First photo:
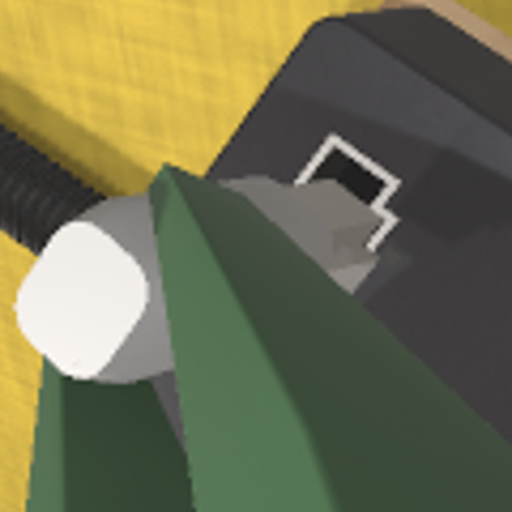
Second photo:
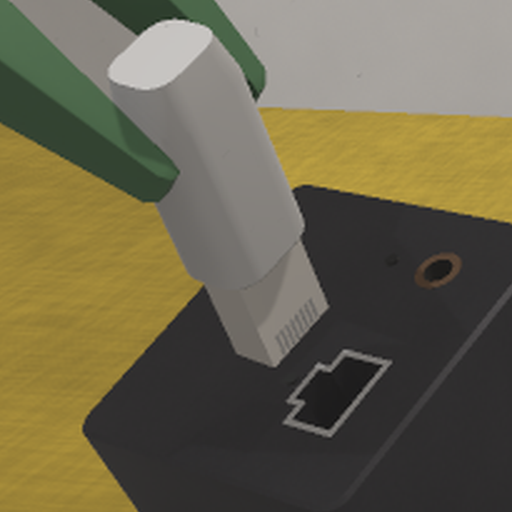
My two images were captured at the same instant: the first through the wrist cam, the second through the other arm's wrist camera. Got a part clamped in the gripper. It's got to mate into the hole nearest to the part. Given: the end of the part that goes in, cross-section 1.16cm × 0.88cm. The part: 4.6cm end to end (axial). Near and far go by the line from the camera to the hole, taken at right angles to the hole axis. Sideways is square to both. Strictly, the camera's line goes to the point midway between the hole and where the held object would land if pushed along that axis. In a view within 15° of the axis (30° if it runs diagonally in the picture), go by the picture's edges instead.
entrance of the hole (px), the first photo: (326,208)
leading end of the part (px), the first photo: (324,242)
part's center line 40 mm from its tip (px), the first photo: (119,290)
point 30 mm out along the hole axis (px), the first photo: (227,252)
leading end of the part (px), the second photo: (283,331)
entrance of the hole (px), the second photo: (337,392)
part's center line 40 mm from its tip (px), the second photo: (178,95)
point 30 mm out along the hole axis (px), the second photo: (240,226)
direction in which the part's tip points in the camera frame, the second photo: [0.24, 0.69, 0.68]
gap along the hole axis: 10.8 mm
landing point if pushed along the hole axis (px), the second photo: (317,388)
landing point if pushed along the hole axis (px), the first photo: (355,226)
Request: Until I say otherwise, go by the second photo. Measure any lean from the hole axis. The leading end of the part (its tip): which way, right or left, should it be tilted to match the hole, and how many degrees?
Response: Right, 5°
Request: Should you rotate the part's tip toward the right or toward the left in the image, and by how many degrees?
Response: Toward the right, 5°
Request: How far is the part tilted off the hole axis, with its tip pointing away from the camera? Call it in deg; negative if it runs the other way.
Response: 5
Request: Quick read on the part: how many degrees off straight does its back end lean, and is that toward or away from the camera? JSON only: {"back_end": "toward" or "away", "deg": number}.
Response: {"back_end": "toward", "deg": 5}
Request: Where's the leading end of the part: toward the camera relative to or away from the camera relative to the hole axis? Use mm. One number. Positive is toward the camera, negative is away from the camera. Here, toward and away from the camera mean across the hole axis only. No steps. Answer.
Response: -3.0
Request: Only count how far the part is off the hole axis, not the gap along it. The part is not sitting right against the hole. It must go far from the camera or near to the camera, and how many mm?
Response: Near to the camera, by 3.0 mm.
